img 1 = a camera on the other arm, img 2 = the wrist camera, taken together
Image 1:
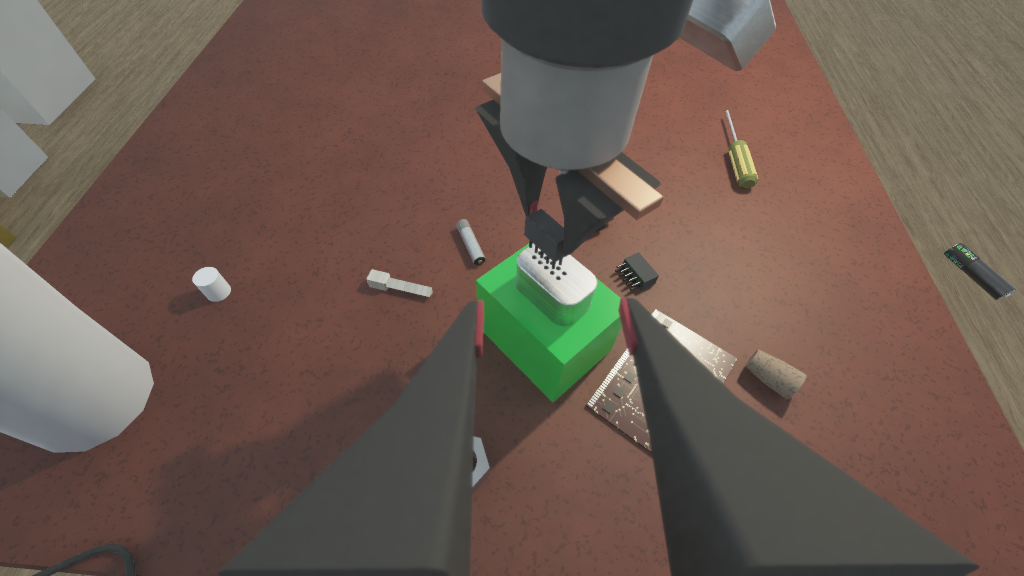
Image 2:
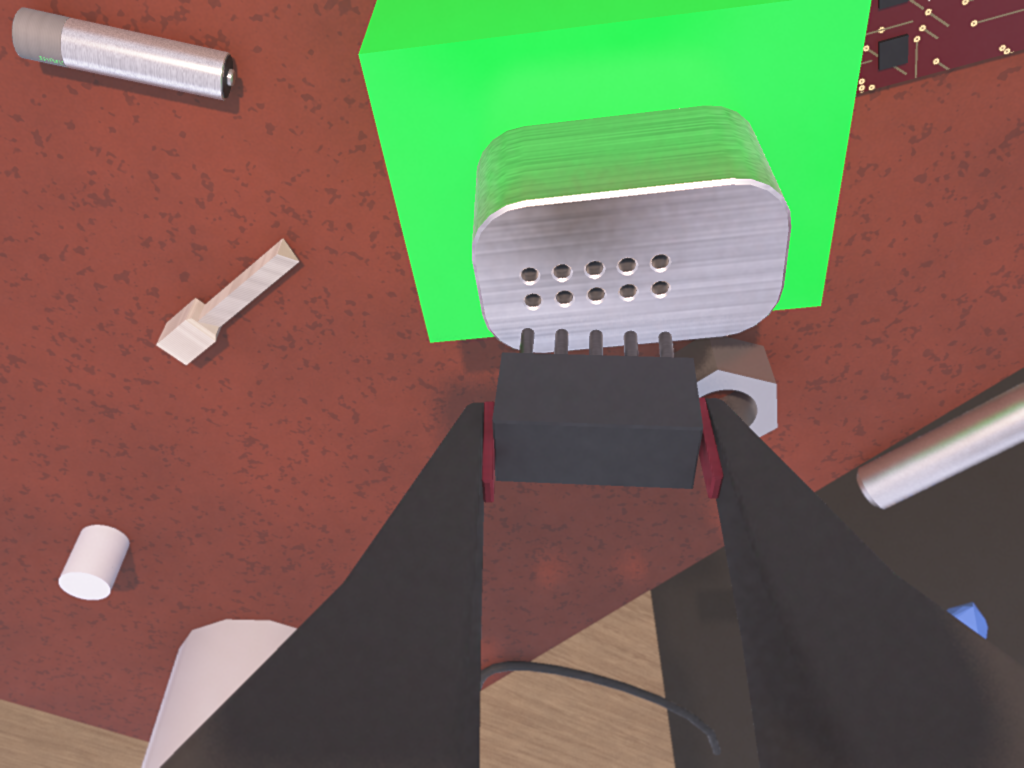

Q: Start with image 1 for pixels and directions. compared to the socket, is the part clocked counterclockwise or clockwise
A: clockwise
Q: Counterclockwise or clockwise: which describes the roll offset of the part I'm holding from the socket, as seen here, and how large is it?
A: Clockwise, 5°.
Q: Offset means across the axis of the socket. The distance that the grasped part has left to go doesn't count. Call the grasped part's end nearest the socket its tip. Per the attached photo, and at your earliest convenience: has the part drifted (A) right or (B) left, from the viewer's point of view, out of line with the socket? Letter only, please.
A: B
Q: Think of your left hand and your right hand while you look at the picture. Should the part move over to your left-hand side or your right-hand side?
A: It should move over to the right-hand side.
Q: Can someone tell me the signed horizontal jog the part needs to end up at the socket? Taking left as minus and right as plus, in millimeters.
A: +3 mm
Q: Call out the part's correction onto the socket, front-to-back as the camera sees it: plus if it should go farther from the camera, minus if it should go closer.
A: +2 mm
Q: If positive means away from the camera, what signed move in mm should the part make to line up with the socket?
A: +2 mm
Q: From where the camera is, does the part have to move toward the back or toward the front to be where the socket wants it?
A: back
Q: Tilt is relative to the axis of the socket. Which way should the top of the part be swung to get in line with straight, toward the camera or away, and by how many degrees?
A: Toward the camera, 5°
